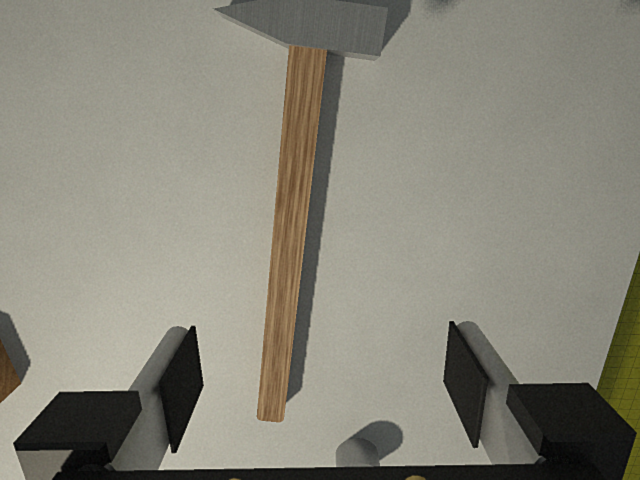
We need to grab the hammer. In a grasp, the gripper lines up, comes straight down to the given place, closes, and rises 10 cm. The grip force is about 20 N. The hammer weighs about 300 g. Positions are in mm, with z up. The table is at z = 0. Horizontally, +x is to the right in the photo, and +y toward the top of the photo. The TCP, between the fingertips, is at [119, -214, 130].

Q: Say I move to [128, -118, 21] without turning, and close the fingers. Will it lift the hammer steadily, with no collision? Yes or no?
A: No

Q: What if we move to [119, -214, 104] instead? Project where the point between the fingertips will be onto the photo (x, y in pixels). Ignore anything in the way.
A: [321, 312]

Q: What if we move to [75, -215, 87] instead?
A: [220, 295]
